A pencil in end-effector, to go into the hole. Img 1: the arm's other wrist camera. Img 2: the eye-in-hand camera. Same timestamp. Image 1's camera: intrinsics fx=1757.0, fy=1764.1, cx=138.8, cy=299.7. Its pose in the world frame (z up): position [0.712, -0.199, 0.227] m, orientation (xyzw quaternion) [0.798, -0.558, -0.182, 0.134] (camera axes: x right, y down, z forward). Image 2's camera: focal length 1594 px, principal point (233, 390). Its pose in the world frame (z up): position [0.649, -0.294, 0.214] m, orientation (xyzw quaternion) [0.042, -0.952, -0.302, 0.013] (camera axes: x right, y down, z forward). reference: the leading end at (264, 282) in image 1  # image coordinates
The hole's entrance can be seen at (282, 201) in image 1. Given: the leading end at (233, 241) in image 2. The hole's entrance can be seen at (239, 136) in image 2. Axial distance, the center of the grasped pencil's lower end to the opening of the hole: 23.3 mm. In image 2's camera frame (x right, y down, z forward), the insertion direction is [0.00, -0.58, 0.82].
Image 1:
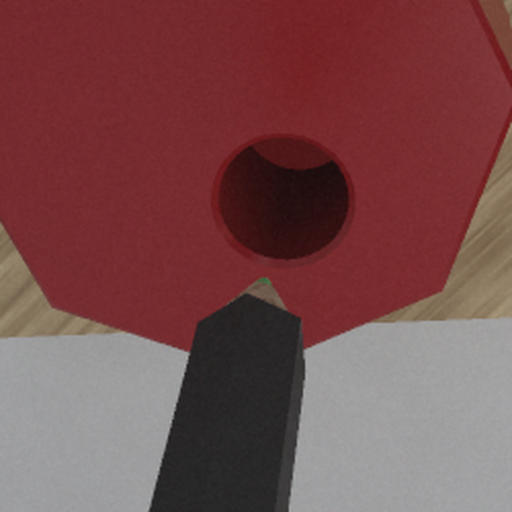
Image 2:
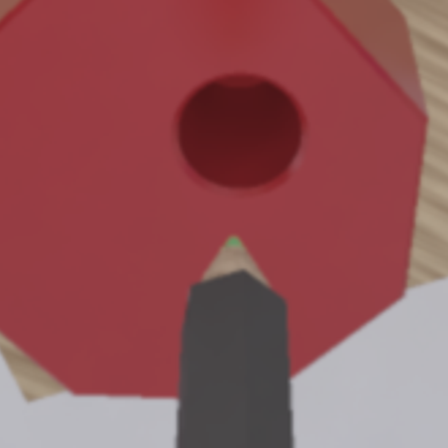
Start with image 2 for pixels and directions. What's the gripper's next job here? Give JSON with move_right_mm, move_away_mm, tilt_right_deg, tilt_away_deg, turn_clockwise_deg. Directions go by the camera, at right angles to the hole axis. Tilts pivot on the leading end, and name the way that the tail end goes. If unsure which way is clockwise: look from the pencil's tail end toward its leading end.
{"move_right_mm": 0.7, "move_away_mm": -0.5, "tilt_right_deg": 0, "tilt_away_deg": 0, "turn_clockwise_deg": 0}
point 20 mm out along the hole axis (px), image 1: (269, 276)
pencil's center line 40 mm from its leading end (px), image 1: (223, 495)
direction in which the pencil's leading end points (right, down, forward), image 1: [0.14, -0.42, 0.90]
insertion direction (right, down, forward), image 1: [0.14, -0.42, 0.90]
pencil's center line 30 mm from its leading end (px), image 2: (233, 412)
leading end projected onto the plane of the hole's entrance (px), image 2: (233, 140)
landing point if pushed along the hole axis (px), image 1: (280, 194)
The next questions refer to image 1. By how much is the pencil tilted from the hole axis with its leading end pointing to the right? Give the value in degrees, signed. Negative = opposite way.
0.0
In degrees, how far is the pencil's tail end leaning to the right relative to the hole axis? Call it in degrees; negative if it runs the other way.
0.0
